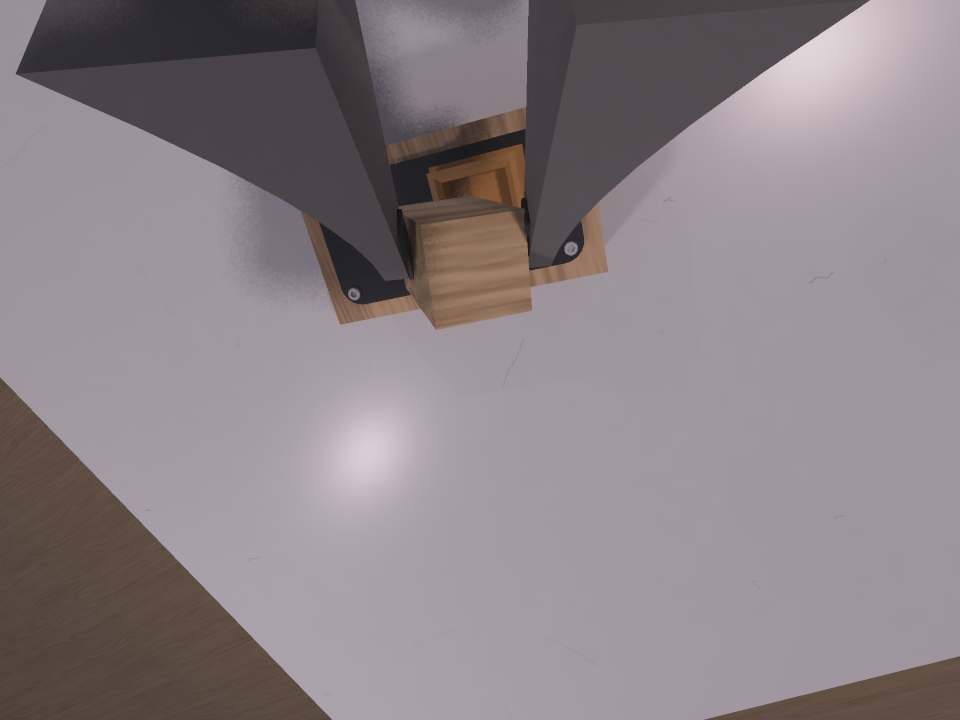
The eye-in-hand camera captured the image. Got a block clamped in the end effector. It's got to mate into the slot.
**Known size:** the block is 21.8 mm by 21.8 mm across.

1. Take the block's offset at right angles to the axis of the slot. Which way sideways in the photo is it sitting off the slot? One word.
left
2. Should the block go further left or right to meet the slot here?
right
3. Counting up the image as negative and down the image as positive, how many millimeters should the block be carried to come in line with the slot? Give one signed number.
-4.6 mm
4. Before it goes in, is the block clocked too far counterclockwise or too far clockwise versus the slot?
clockwise
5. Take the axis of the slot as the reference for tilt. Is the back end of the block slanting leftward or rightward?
It slants rightward.
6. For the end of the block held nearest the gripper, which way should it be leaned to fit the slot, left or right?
left
